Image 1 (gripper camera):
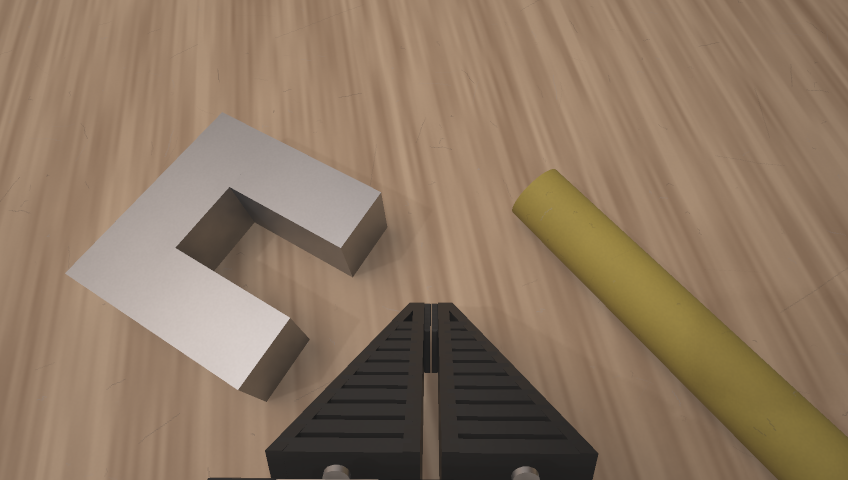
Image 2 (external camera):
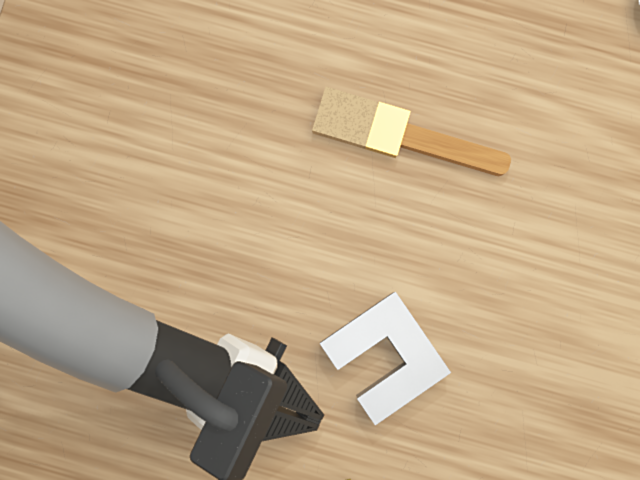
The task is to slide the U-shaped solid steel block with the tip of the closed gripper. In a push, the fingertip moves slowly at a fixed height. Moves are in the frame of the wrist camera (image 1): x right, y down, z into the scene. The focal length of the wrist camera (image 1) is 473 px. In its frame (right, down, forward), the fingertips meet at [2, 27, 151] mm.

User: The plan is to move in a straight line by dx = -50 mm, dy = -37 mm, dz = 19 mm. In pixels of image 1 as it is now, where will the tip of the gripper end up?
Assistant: [291, 212]

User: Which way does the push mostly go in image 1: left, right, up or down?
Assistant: left

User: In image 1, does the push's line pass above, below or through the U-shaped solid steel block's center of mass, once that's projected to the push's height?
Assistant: Above it

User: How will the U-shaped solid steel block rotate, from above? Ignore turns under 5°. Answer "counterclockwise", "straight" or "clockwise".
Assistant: counterclockwise
